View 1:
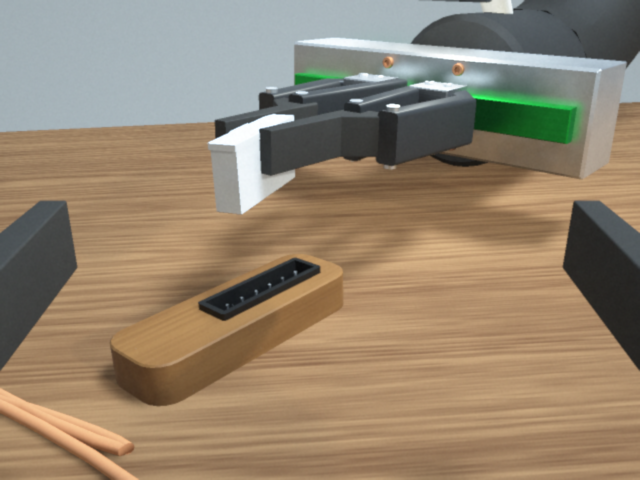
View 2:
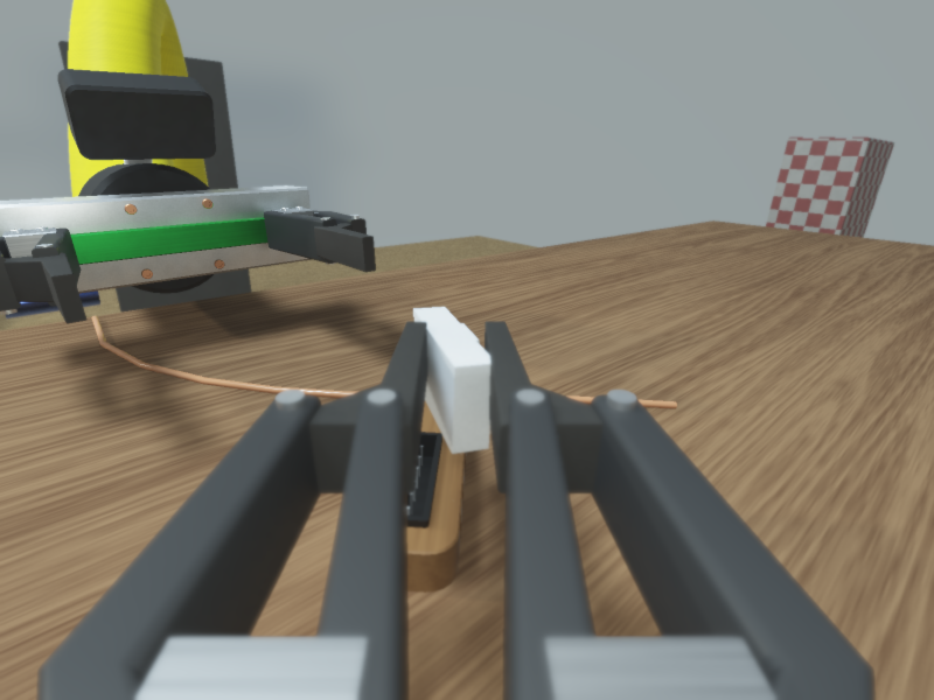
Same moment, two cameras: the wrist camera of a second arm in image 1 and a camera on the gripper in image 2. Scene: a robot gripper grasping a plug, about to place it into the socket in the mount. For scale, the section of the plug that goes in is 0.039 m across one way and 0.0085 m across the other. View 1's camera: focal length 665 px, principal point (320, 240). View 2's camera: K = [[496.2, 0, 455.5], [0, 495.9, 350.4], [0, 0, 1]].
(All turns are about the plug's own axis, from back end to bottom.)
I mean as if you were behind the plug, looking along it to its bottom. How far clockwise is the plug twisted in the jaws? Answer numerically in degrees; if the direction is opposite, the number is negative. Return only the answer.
-16
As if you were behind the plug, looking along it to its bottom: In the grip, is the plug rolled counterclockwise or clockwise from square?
Counterclockwise
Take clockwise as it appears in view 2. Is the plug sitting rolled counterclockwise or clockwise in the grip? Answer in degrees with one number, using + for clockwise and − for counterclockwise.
-16
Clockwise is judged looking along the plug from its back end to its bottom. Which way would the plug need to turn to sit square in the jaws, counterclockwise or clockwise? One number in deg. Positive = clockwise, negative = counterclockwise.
16
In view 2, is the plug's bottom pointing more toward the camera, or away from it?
Away
